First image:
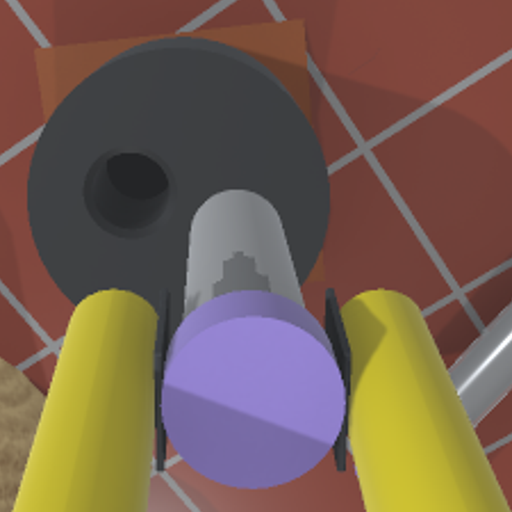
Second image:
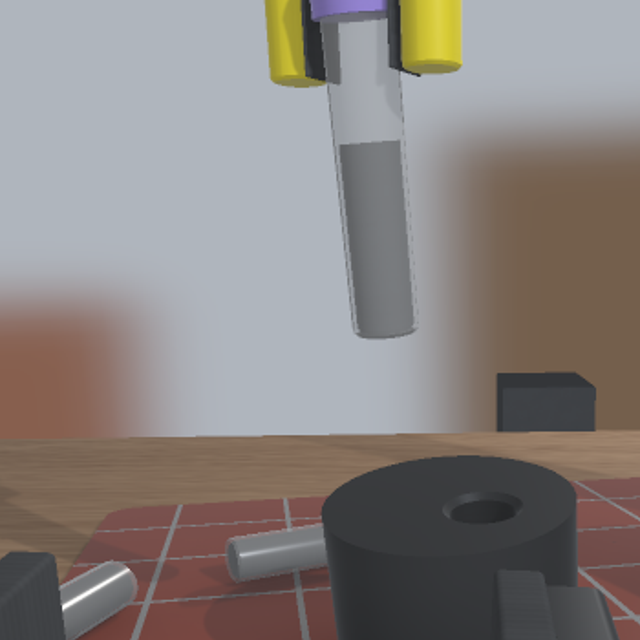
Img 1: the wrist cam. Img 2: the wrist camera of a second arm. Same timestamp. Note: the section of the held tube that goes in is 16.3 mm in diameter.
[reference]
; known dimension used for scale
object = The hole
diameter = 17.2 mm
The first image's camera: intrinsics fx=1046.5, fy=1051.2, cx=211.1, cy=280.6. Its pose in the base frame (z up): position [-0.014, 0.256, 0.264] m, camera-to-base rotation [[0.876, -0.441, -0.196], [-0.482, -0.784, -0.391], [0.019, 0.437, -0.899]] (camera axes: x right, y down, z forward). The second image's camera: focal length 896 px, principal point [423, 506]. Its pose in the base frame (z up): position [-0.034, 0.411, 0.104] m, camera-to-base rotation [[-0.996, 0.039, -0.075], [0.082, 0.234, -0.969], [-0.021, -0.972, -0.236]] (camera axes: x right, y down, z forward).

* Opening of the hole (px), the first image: [130, 192]
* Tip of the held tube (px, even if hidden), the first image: [236, 233]
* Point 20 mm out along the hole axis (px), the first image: [122, 212]
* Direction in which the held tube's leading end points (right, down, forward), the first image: [0.00, -0.28, 0.96]
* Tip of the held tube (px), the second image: [386, 332]
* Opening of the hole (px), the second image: [482, 507]
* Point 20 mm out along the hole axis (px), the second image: [479, 432]
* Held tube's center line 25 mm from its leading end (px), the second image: [376, 225]
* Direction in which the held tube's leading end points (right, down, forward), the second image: [0.07, 0.92, 0.39]
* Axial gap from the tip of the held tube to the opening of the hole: 44.9 mm
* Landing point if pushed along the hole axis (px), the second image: [401, 501]
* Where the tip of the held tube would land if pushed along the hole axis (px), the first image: [231, 186]
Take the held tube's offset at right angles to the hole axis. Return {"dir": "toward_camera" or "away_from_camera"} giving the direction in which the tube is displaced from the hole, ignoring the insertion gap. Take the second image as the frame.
{"dir": "away_from_camera"}
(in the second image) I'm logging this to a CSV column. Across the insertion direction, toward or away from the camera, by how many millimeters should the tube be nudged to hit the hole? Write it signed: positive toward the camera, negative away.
7.8
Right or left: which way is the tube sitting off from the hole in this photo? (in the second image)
left
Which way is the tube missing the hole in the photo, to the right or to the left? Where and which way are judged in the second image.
It's missing it to the left.
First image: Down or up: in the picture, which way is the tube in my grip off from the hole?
up
